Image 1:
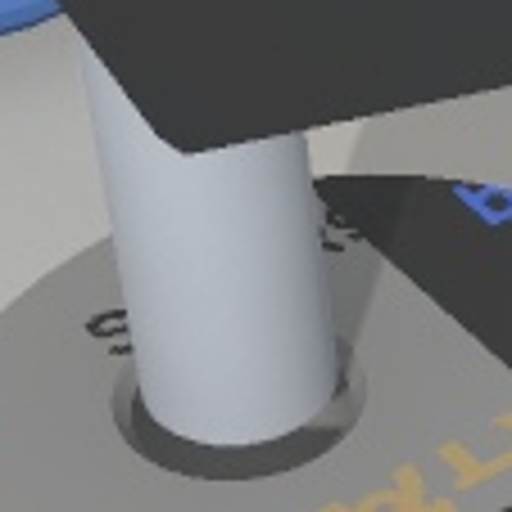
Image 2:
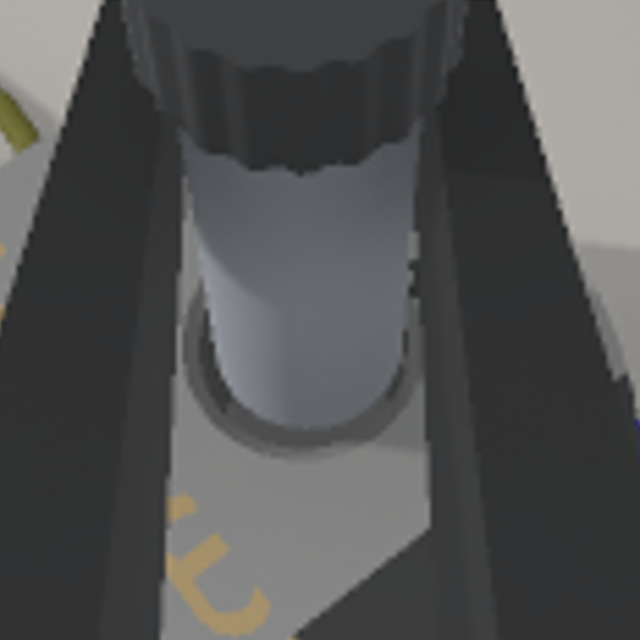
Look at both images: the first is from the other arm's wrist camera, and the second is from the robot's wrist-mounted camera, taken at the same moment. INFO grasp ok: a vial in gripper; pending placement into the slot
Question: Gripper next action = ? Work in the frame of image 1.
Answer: It's lined up and straight, so guide it straight in.
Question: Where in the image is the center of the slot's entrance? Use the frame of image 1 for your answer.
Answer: [239, 393]
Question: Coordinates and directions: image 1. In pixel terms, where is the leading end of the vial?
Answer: [240, 387]
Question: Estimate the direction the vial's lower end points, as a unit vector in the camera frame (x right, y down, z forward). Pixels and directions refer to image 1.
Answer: [0.00, 0.68, 0.73]
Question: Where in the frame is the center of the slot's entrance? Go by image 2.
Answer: [303, 341]
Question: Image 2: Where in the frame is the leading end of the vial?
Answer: [309, 341]
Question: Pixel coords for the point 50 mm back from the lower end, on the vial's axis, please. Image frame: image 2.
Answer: [298, 87]
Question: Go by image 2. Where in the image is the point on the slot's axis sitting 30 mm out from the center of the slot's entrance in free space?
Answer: [294, 212]
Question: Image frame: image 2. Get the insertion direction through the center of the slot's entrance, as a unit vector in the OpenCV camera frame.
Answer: [0.00, 0.45, 0.89]
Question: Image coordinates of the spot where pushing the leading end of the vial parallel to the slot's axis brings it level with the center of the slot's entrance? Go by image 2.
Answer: [309, 342]
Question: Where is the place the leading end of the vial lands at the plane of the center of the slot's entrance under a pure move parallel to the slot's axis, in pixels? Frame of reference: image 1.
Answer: [241, 389]
